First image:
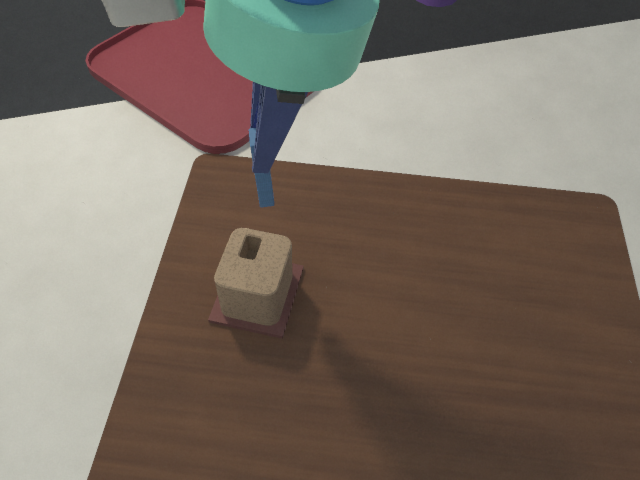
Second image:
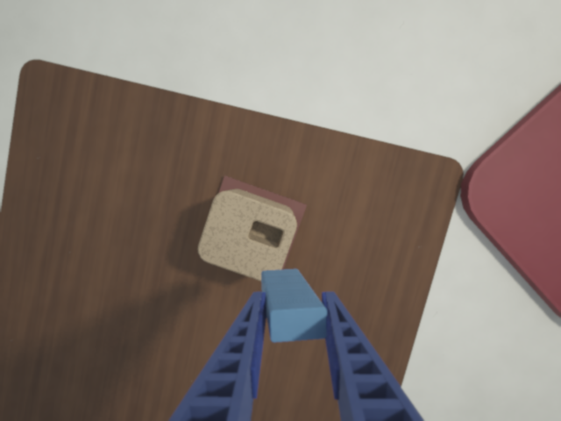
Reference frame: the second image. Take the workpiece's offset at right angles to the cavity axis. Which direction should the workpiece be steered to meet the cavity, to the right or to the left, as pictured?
It should be steered to the left.
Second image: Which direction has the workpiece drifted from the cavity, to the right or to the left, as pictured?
It has drifted to the right.
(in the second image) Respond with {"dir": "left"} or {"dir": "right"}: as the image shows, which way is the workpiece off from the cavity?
{"dir": "right"}
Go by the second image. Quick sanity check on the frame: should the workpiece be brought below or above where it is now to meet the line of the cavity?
Above
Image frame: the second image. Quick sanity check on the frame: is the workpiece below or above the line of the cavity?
Below
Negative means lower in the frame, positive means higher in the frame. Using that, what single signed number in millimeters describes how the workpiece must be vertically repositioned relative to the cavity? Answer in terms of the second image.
+14 mm
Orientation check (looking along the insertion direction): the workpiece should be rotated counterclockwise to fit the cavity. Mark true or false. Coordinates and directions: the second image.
False
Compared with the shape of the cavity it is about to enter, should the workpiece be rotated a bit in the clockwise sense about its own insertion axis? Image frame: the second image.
Yes
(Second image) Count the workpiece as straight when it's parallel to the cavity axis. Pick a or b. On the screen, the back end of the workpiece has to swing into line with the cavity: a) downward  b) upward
a
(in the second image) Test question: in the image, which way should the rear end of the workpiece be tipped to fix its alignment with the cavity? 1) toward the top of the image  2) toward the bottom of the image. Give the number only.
2
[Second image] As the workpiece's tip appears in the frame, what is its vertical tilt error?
Tip tilted down
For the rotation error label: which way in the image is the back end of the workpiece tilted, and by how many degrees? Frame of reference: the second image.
Right, 6.4°
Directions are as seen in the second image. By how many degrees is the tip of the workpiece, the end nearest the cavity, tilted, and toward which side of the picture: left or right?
6.4° to the left
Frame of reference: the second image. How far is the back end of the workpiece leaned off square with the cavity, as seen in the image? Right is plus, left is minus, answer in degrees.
6.4°
